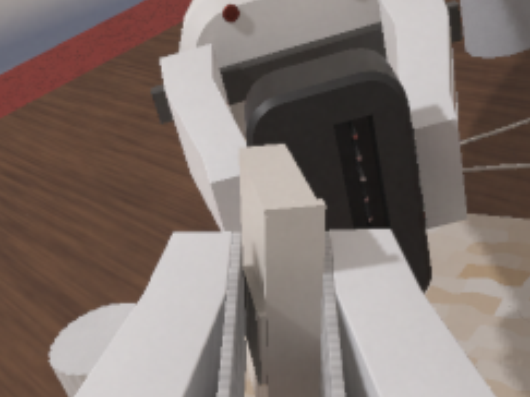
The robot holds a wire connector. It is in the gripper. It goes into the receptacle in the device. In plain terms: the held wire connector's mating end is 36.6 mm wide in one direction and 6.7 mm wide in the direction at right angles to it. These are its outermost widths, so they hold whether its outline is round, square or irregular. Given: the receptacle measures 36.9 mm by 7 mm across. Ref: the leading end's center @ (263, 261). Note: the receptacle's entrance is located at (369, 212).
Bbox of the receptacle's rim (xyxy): [333, 114, 401, 298]
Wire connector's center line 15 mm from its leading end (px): (279, 305)
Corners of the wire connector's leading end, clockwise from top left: (238, 147), (284, 143), (285, 359), (246, 362)
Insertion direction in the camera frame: [0.01, -0.60, 0.80]
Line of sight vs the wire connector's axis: 26°
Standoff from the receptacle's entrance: 29.7 mm
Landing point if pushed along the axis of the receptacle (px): (257, 185)
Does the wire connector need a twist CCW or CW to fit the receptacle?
It needs a 13° twist CCW.
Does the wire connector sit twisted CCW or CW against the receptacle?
It sits twisted 13° CW.
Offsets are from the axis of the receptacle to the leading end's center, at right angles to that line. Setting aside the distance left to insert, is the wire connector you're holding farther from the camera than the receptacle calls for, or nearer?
Nearer
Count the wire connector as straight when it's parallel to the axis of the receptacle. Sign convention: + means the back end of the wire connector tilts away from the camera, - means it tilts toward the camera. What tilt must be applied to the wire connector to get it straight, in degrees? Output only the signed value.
+2
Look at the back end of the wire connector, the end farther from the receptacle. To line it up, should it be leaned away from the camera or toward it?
Away
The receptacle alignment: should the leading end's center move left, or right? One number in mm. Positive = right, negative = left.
19.3
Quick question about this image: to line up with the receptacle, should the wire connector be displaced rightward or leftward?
It should be displaced rightward.
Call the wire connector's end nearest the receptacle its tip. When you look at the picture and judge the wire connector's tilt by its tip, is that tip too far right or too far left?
The tip is too far left.
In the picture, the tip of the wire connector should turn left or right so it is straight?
right
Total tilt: 7°
